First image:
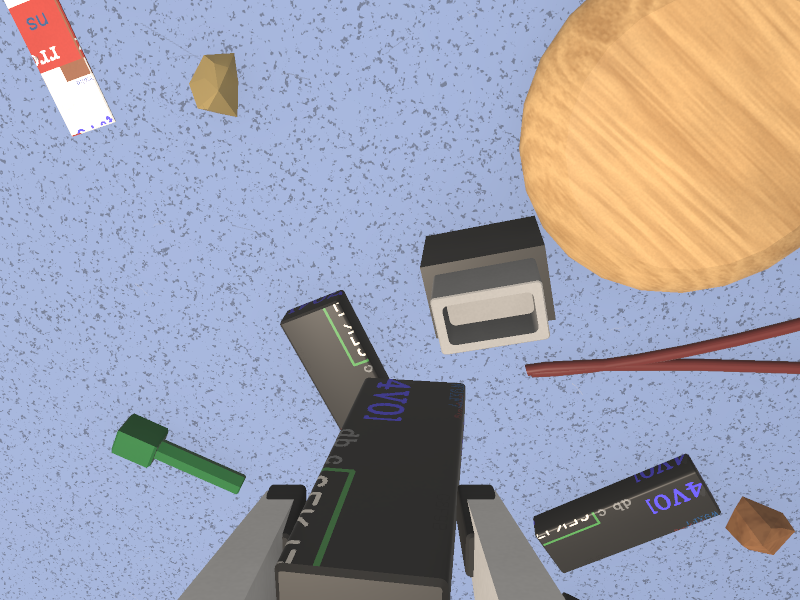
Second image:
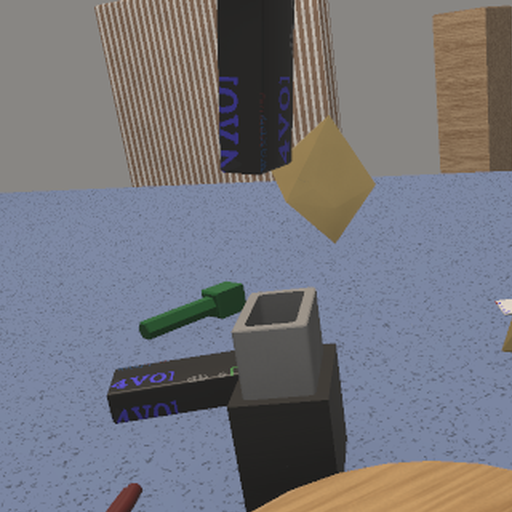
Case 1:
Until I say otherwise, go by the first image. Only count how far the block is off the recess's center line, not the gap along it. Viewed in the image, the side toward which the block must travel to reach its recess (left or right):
Right
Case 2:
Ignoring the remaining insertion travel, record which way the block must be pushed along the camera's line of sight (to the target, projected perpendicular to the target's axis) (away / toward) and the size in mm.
Toward, 8 mm
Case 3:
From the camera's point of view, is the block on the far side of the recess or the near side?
The far side
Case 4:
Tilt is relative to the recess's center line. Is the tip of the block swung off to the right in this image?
Yes.
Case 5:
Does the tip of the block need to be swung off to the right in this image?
No.
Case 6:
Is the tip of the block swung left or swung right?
It's swung right.
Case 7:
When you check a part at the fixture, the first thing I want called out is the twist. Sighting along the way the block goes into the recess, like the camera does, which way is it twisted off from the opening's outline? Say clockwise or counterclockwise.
clockwise
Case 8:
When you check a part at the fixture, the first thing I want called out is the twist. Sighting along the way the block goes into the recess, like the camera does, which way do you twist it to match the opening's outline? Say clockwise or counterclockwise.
counterclockwise
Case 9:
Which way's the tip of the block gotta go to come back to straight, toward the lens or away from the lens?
Toward
